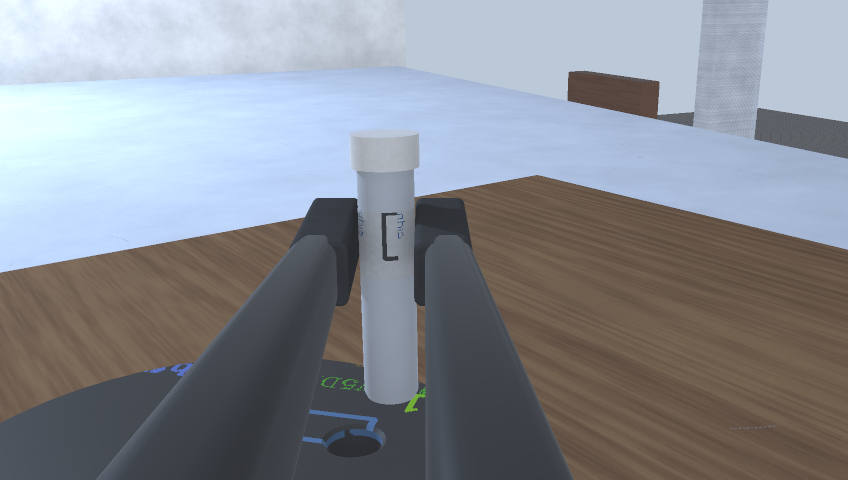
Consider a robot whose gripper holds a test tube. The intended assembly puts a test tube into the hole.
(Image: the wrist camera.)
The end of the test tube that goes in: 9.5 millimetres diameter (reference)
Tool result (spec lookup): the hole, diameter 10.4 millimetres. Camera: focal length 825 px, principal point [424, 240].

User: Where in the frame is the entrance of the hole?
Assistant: [354, 440]

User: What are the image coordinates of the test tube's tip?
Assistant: [391, 393]

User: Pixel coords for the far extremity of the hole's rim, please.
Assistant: [354, 425]

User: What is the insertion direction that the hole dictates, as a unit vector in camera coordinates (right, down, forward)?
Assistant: [0.01, 0.96, 0.29]

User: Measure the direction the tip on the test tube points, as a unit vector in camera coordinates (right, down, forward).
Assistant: [0.02, 0.97, 0.25]

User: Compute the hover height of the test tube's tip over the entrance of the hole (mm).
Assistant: 10.0 mm

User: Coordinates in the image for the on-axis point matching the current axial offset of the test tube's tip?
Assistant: [351, 390]

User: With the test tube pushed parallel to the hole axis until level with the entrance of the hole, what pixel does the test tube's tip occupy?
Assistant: [393, 443]

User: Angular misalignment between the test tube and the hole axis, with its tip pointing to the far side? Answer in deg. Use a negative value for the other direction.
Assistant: -3

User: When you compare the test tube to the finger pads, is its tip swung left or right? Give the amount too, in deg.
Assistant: Right, 1 degree

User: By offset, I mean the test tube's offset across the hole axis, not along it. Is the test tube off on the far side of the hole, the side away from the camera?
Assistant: No

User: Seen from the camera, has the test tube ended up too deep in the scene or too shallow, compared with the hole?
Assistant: Too shallow

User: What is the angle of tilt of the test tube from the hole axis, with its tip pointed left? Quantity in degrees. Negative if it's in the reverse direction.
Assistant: 0

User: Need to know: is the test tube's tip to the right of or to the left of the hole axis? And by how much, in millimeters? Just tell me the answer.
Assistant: Right, 7.1 mm
